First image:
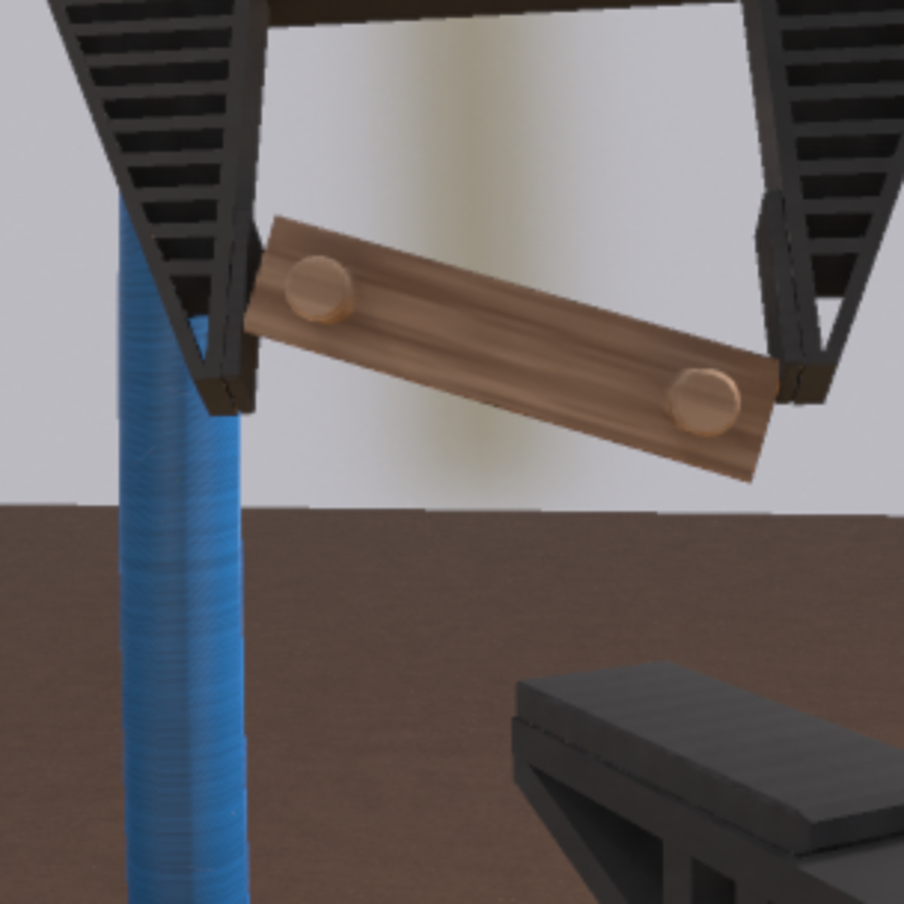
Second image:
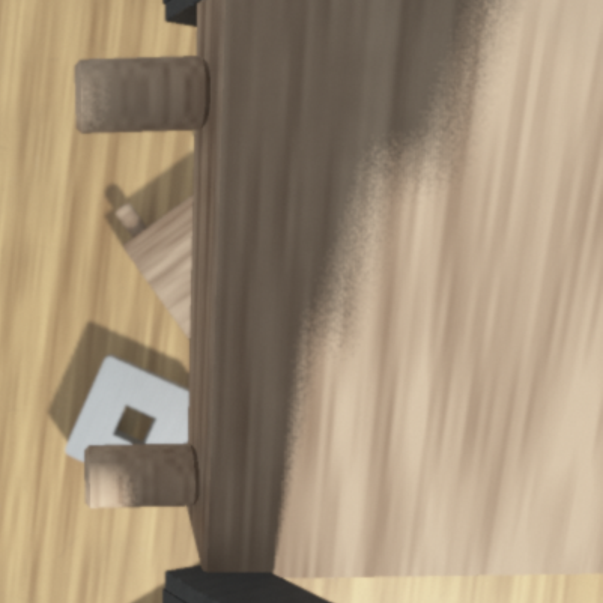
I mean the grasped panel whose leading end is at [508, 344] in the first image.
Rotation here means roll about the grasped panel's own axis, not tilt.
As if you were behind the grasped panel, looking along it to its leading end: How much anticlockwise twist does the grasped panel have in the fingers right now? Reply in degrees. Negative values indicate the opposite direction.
18
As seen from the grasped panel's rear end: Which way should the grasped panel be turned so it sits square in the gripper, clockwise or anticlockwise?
Clockwise
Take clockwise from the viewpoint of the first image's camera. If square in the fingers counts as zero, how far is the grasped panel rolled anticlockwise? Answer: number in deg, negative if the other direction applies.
-18
